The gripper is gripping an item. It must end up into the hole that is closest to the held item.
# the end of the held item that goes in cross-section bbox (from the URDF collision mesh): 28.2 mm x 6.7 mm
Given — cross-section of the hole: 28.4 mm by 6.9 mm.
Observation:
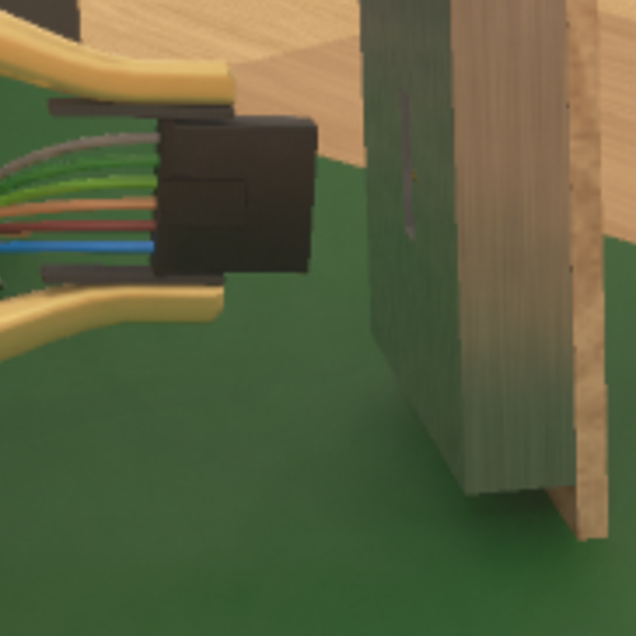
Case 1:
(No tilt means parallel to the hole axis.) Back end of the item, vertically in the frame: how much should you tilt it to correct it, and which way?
5°, down

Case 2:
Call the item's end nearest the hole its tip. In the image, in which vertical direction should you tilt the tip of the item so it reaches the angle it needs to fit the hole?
Up

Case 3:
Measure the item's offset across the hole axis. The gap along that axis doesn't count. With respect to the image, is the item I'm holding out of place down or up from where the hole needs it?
down

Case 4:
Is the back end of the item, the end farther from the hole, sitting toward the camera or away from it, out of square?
Toward the camera

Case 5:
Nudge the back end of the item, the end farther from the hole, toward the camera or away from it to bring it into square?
Away from it
